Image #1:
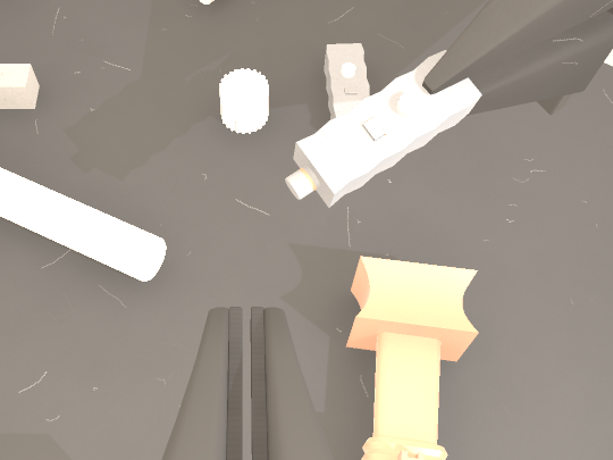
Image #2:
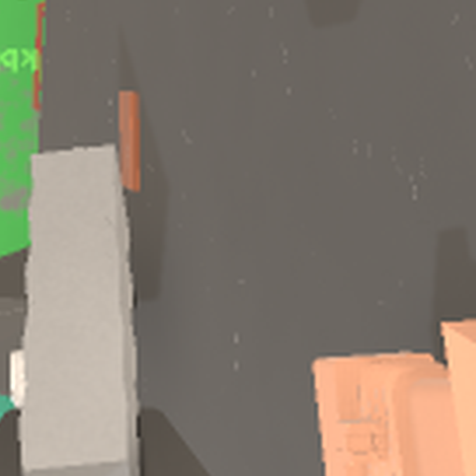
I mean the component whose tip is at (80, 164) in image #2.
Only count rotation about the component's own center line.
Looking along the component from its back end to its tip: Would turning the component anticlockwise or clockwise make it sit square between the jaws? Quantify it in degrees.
Clockwise, 8 degrees
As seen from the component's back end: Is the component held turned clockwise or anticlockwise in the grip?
Anticlockwise
